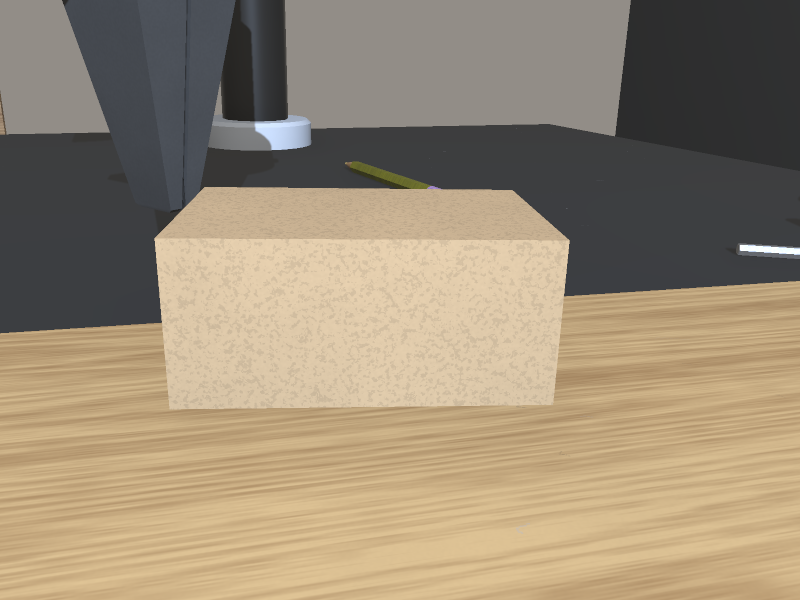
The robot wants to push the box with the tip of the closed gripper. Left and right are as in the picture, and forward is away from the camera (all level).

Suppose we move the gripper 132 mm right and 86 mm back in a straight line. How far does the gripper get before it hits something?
About 16 mm
